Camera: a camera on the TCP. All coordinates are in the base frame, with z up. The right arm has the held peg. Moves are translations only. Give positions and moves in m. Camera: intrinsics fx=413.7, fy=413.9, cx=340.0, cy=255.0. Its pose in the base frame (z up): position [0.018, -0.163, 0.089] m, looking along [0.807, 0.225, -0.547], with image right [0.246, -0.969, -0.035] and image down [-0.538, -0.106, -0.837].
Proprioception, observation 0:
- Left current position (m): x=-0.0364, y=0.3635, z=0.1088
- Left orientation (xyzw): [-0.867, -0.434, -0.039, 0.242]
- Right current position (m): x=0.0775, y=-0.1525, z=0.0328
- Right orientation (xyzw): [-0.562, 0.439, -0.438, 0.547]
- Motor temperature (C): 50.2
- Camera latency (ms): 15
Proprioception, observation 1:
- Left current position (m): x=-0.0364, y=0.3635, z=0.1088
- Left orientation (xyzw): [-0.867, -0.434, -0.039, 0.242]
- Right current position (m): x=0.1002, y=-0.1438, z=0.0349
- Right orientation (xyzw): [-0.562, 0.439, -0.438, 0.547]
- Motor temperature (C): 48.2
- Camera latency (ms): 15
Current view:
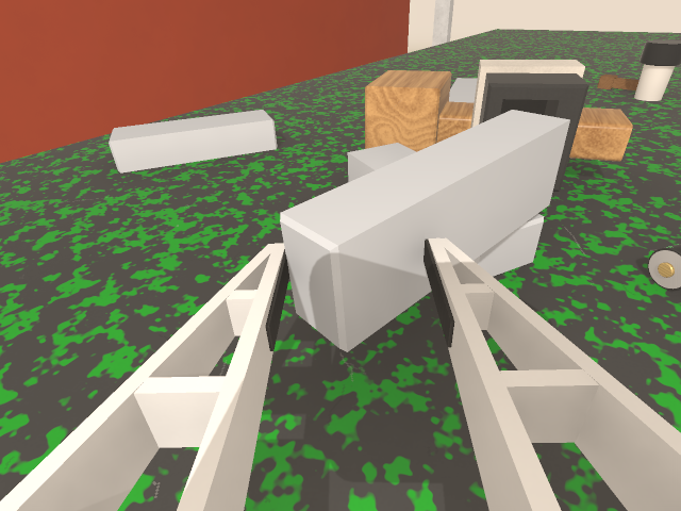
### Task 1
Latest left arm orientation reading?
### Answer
[-0.867, -0.434, -0.039, 0.242]
